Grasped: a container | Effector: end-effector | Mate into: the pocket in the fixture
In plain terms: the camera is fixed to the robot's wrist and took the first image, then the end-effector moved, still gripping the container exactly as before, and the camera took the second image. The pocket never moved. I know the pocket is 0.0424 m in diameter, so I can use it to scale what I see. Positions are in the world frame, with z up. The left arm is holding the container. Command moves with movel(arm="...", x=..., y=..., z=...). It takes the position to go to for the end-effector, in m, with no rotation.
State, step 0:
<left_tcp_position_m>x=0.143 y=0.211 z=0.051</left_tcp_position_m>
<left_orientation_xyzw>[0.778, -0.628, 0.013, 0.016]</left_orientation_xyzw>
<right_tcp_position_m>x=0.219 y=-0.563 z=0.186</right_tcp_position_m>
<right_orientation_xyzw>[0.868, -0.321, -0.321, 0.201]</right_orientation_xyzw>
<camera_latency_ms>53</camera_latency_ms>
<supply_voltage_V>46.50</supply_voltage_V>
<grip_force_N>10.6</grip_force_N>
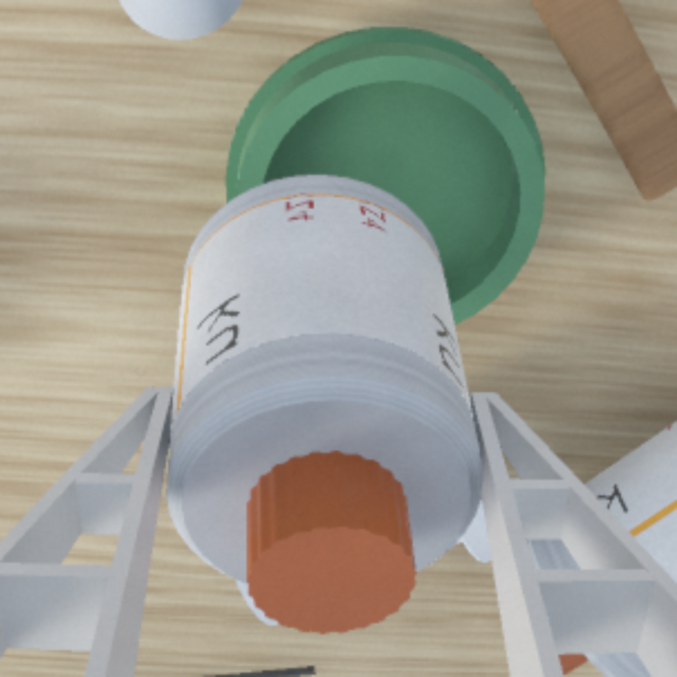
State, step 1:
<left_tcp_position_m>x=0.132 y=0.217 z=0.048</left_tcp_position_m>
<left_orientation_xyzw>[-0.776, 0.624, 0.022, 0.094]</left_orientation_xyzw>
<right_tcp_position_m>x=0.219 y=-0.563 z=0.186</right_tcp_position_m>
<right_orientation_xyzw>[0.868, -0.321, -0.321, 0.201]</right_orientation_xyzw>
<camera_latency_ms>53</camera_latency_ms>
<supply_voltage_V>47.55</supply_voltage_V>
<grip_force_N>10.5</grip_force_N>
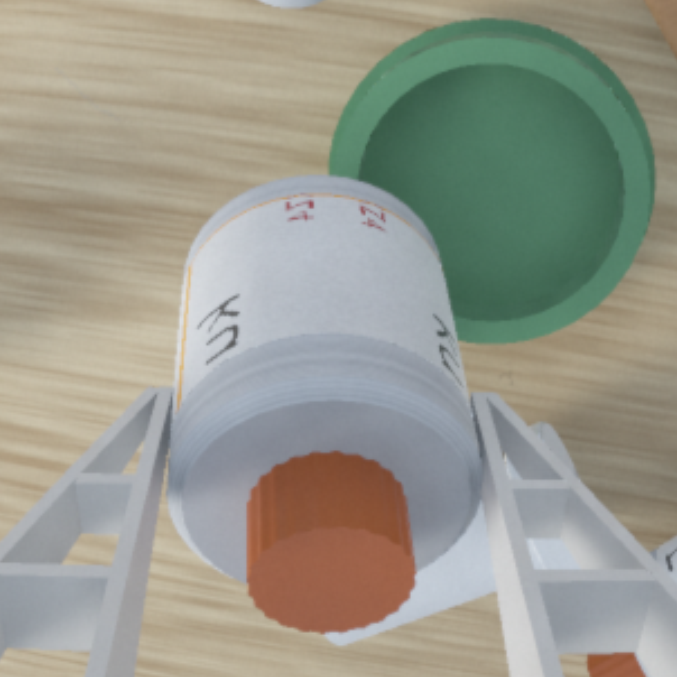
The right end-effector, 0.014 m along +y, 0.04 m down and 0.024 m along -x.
movel(arm="right", x=0.195, y=-0.549, z=0.146)
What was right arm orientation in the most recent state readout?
[0.868, -0.321, -0.321, 0.201]
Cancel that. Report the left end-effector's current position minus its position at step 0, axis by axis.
x=-0.011 y=0.006 z=-0.003
